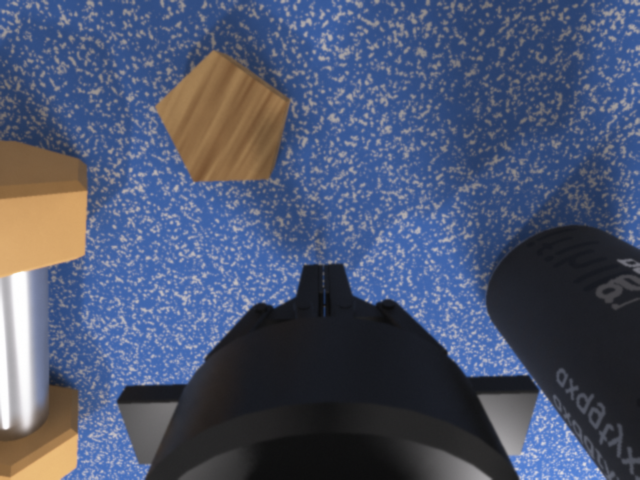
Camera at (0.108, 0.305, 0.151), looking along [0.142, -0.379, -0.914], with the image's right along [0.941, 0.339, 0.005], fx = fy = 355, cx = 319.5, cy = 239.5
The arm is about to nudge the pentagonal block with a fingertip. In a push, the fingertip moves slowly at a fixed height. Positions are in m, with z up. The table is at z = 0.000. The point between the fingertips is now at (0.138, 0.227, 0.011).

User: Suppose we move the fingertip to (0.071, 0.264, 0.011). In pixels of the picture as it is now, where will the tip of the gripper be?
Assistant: (193, 156)

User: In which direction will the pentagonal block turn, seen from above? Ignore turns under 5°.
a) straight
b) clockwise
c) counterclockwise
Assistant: b

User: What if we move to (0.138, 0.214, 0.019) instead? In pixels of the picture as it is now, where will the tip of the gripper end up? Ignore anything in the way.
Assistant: (314, 315)
